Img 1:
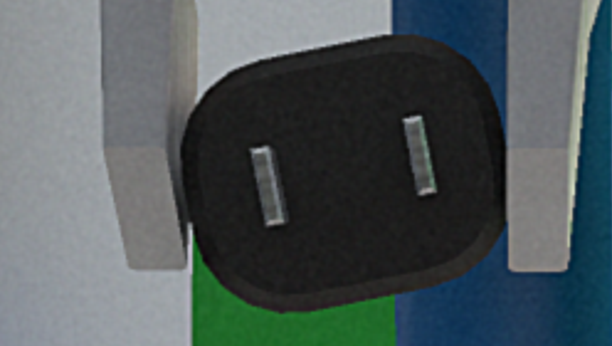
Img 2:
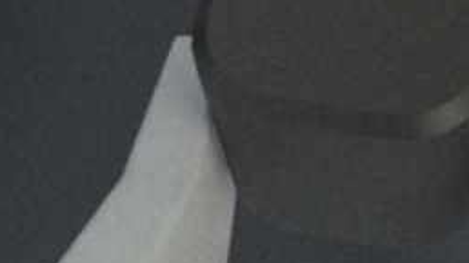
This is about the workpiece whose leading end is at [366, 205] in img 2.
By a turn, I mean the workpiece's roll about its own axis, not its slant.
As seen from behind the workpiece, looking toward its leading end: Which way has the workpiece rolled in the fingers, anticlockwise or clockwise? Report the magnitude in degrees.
Clockwise, 12°
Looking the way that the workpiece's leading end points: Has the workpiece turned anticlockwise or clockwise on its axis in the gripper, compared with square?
Clockwise
